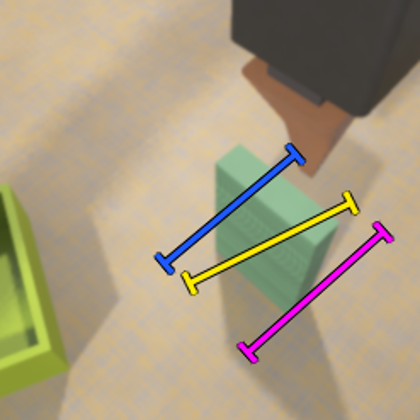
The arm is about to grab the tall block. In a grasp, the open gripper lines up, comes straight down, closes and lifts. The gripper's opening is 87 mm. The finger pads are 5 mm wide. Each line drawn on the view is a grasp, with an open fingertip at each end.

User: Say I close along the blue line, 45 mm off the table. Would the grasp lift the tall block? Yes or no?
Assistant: Yes
